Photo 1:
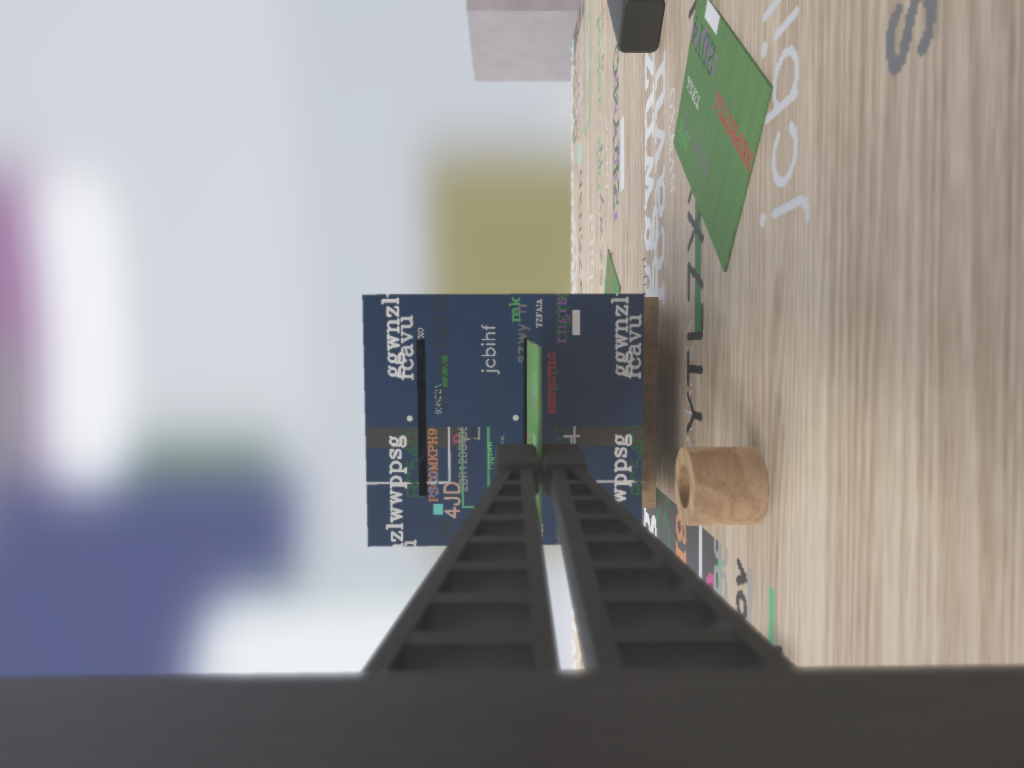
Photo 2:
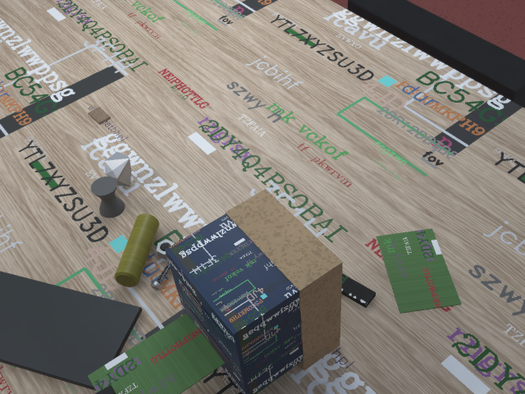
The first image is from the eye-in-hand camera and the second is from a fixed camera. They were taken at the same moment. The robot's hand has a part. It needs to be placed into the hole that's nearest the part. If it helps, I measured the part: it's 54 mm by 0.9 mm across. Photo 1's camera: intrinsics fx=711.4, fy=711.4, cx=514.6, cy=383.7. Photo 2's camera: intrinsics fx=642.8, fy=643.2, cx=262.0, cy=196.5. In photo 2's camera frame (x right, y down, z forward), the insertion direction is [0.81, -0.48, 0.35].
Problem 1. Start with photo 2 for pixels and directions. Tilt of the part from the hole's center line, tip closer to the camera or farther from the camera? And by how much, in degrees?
0°
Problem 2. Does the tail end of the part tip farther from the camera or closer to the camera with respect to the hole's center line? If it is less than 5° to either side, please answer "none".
none
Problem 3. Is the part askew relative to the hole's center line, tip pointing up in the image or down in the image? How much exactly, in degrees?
0°
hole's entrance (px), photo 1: [527, 417]
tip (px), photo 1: [528, 416]
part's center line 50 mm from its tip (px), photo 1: [533, 440]
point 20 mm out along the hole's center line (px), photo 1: [529, 425]
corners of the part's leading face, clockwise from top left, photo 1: [526, 343], [529, 343], [529, 489], [527, 489]
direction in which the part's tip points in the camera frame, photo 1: [-0.01, -0.08, 1.00]
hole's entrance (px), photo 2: [209, 333]
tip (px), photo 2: [205, 337]
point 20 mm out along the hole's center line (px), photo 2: [187, 348]
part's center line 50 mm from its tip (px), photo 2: [148, 375]
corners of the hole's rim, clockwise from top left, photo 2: [189, 307], [229, 359], [230, 361], [190, 309]
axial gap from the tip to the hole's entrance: 4 mm
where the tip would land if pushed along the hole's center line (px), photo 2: [209, 334]
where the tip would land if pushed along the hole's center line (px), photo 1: [527, 415]
